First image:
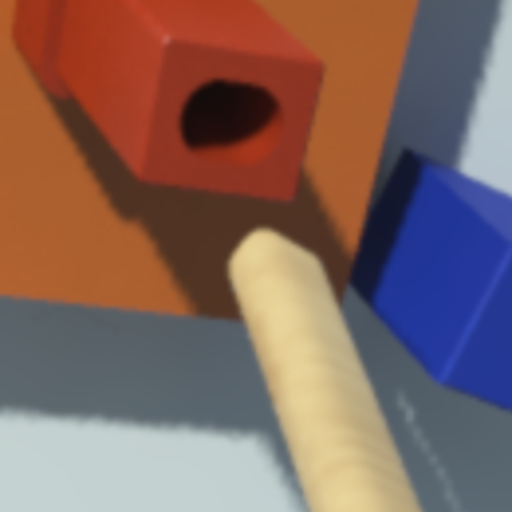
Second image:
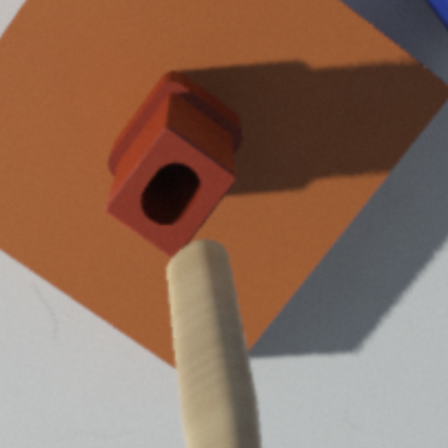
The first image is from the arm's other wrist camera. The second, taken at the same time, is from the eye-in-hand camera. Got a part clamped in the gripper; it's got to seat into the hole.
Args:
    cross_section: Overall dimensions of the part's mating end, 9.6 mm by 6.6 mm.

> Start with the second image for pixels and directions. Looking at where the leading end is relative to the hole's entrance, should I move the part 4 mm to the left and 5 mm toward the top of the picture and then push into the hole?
No. Swing the part's rear end 4° to the left and 9° toward the top of the picture, pivoting on its leading end. Twist it 20° anticlockwise, as seen from its rear end. Then make that move, and guide it straight in.
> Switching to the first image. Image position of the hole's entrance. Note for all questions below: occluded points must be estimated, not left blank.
(231, 122)
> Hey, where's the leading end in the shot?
(269, 253)
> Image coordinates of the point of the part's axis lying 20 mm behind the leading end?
(311, 365)
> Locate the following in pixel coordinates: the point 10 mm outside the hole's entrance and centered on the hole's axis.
(261, 155)
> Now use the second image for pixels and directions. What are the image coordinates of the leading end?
(196, 254)
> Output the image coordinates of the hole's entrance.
(170, 194)
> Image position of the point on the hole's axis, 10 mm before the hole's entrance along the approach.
(169, 208)
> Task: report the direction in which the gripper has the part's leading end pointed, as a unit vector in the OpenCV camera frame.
[-0.10, -0.45, 0.89]
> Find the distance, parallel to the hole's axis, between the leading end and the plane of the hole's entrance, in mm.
20 mm
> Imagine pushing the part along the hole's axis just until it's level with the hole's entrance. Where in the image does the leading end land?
(197, 221)
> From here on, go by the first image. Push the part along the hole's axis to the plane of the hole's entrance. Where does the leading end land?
(209, 182)
